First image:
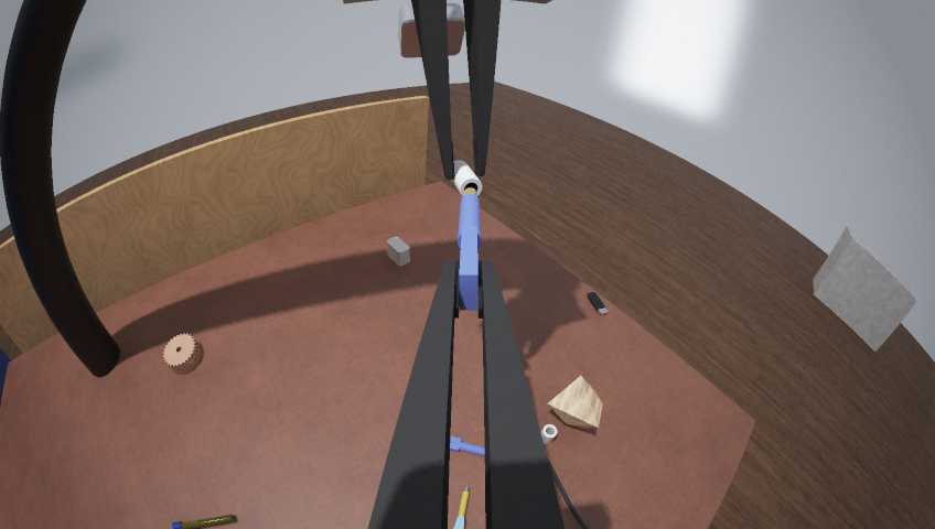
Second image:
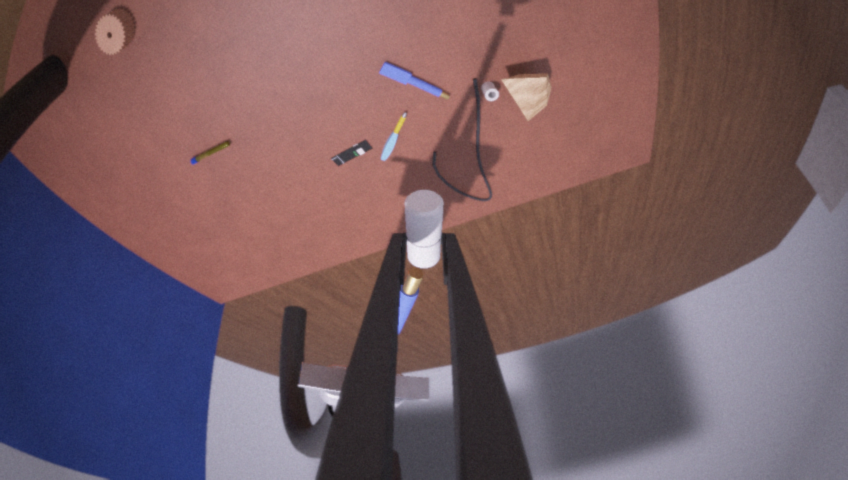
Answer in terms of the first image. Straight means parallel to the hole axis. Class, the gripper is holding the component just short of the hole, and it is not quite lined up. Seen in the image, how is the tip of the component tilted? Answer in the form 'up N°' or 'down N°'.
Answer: down 5°

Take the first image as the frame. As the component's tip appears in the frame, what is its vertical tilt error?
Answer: Tip tilted down

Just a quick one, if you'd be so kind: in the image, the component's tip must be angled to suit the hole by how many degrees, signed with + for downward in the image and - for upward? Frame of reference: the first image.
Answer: -5°

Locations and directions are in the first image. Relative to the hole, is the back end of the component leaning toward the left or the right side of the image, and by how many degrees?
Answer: Toward the left side, 16 degrees

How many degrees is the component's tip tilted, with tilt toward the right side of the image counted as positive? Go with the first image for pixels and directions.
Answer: 16°

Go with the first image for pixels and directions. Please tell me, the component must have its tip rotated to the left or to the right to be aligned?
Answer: To the left.

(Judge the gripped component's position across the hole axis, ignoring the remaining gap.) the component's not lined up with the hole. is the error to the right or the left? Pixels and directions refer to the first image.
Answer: to the left

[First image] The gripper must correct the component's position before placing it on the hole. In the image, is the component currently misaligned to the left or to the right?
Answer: To the left

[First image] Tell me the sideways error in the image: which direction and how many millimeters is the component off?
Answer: Left, 3 mm

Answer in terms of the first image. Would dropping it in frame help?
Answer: Yes

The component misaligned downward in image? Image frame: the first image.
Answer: No
